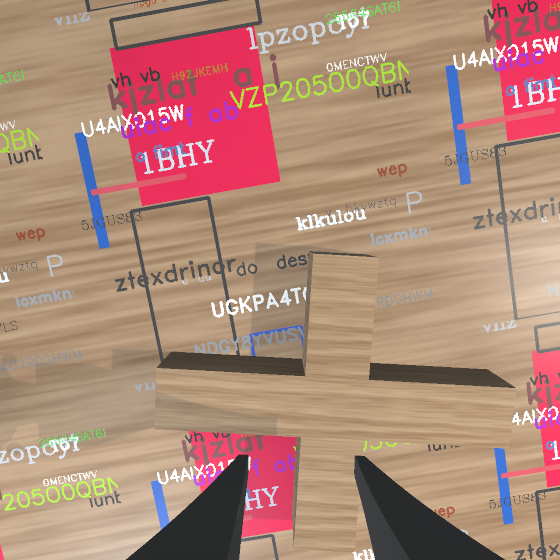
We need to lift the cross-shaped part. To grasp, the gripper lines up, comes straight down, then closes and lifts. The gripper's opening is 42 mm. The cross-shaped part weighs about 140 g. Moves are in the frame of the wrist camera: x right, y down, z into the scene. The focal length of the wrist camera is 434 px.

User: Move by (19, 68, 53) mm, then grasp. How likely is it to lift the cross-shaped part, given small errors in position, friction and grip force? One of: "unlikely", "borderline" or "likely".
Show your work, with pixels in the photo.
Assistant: Open fingertips: (292, 551) and (373, 552)
Their height above the table: 16 mm
Way in: clear.
Between the pads: nothing. They close 5 mm to the side of it.
Answer: unlikely

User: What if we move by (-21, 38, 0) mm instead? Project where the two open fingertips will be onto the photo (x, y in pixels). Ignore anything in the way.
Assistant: (195, 558) and (301, 559)
